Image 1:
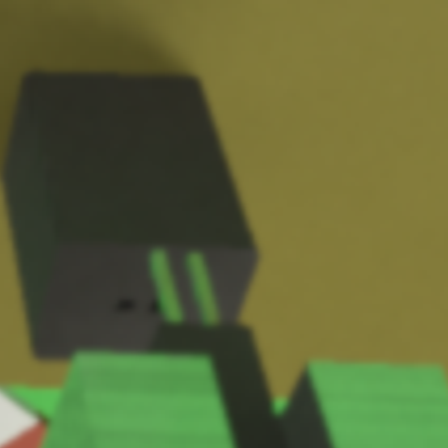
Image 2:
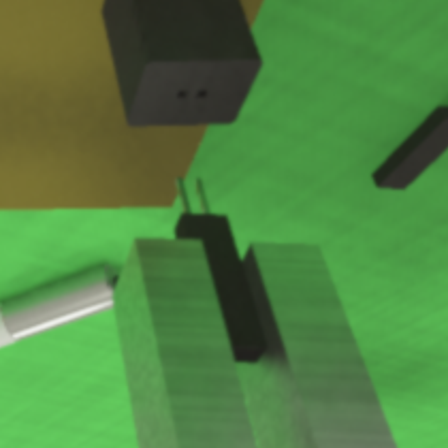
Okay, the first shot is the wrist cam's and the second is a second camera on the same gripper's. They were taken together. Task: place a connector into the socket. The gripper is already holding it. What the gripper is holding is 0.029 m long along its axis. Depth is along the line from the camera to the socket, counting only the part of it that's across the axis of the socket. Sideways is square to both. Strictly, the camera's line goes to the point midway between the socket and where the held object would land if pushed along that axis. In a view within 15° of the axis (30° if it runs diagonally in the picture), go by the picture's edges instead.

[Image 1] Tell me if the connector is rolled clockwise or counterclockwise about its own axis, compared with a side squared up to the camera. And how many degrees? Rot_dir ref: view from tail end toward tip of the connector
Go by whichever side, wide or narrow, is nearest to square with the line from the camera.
Hard to tell from this view: probably between 44 degrees clockwise and 11 degrees clockwise. I'd look again from closer, or from another side.
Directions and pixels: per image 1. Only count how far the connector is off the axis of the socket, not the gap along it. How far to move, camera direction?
10.1 mm away from the camera.
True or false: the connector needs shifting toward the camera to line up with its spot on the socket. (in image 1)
False
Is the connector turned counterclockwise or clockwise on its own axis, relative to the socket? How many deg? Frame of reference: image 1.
Hard to tell from this view: somewhere between 9 degrees clockwise and 23 degrees counterclockwise. A closer look or another angle would help.
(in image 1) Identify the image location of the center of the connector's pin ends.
x=174, y=255
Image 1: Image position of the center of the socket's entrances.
x=142, y=307
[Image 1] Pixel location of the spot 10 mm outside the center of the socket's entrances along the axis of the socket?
x=164, y=395
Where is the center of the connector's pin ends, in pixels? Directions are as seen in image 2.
x=188, y=179
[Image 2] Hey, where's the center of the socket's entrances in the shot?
x=192, y=94
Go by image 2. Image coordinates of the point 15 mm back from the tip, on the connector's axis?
x=211, y=262
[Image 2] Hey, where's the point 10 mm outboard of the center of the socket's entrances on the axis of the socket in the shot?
x=208, y=151
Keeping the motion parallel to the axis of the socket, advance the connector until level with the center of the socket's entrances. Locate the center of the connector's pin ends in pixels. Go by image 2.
x=178, y=145
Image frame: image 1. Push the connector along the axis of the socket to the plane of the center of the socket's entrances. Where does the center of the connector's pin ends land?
x=159, y=201
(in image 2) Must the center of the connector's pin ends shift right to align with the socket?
yes
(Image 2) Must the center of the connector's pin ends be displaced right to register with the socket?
yes
